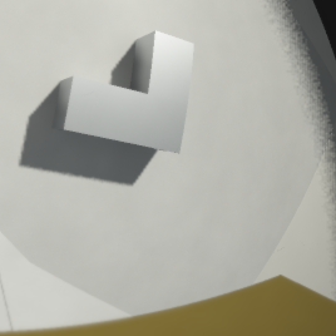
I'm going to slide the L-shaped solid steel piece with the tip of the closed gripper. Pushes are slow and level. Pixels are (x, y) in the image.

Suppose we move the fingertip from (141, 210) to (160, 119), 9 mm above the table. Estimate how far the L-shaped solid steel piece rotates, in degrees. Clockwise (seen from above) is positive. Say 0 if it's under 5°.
-23
